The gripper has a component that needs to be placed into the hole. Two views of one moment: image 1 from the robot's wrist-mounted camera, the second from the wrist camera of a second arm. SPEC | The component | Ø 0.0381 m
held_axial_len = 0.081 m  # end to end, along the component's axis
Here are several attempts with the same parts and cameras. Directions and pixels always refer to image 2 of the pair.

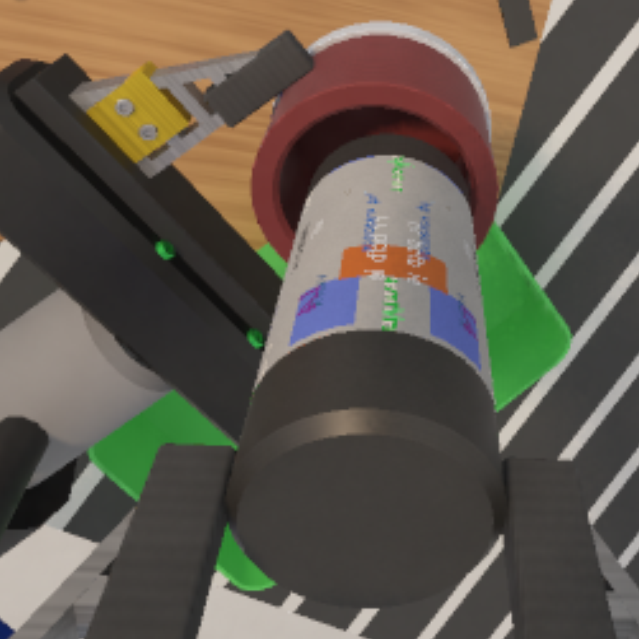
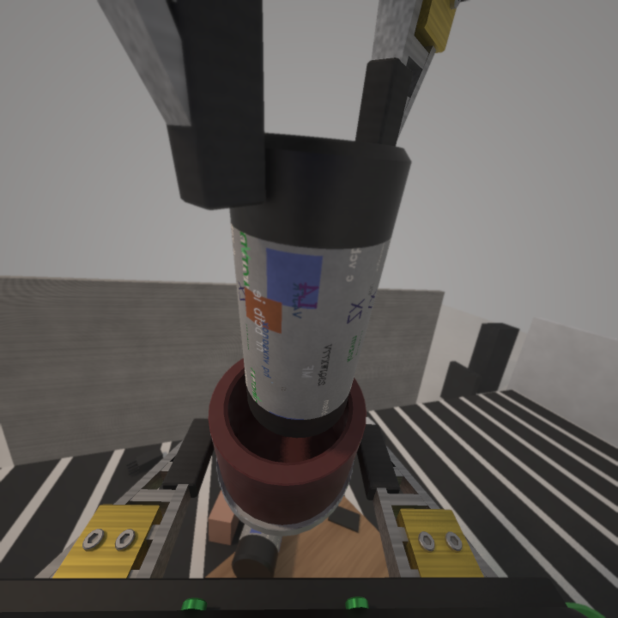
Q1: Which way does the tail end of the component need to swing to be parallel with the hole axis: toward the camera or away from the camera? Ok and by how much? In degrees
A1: 0°

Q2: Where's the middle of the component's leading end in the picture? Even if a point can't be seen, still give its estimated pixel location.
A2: [297, 392]

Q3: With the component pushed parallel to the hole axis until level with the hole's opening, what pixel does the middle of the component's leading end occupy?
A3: [297, 392]

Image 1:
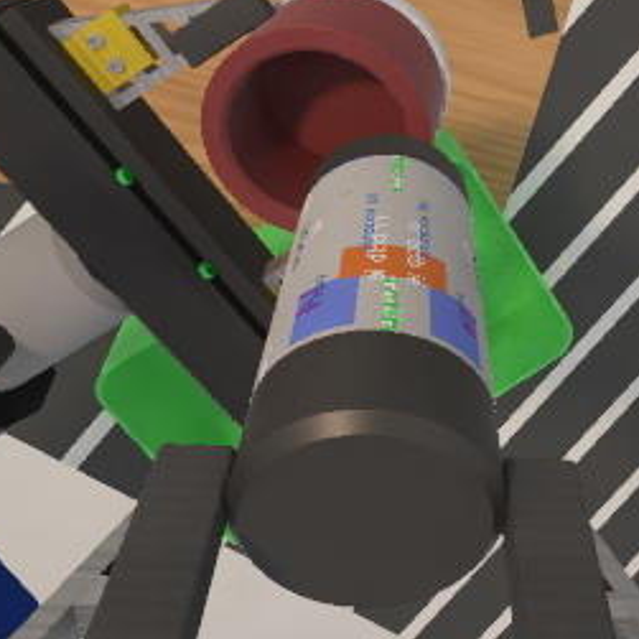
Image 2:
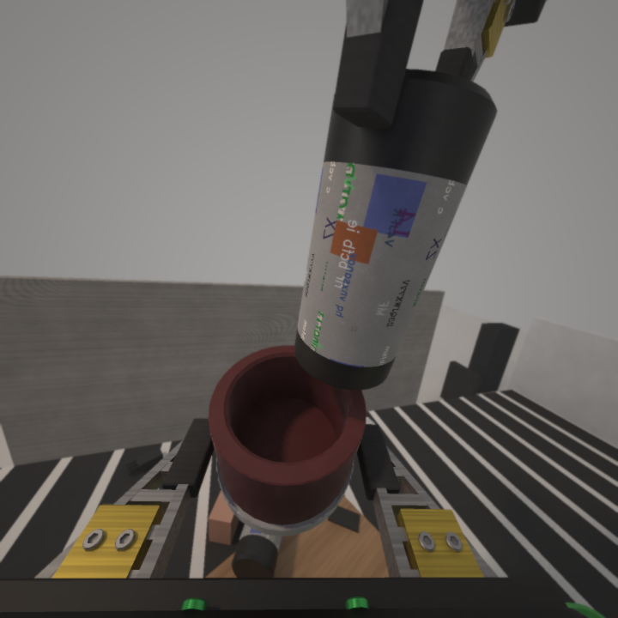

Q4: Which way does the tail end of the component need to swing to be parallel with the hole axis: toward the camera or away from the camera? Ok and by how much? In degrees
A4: toward, 6°

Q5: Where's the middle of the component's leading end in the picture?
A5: [340, 356]

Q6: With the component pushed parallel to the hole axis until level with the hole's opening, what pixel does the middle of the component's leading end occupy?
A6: [336, 375]

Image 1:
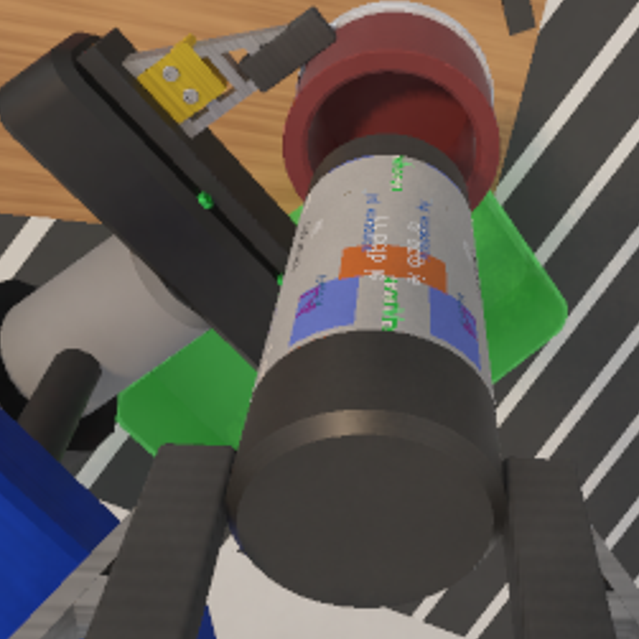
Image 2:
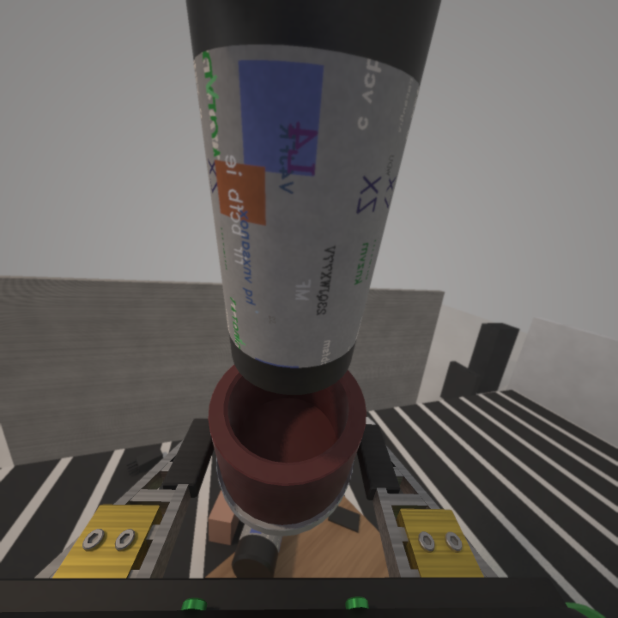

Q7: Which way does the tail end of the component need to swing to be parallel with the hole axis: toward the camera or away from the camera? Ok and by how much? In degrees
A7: 0°

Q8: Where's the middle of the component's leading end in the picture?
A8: [292, 349]

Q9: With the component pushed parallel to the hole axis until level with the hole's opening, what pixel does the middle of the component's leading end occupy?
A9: [290, 396]

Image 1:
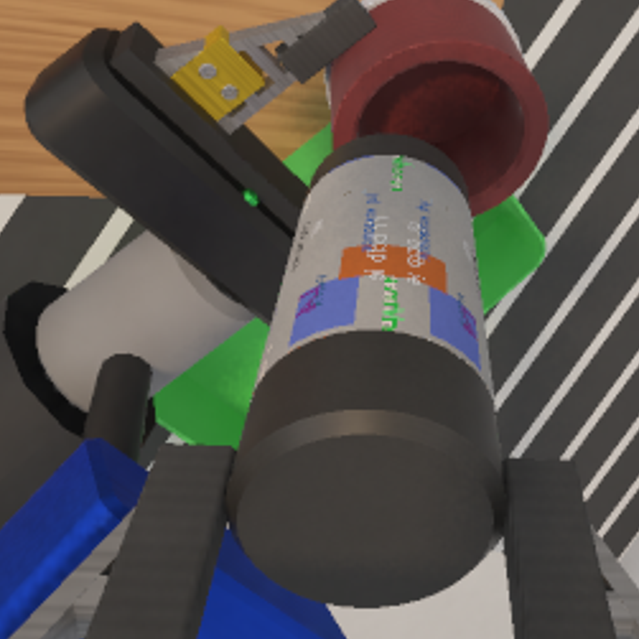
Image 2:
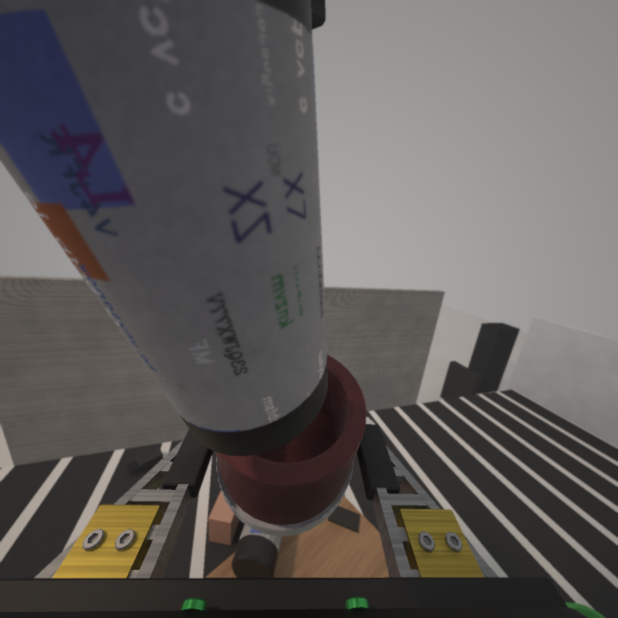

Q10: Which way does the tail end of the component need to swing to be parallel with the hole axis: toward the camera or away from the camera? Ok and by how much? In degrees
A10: away, 1°

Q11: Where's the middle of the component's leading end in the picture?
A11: [260, 386]

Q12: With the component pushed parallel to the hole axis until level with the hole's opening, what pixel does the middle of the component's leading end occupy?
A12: [262, 431]
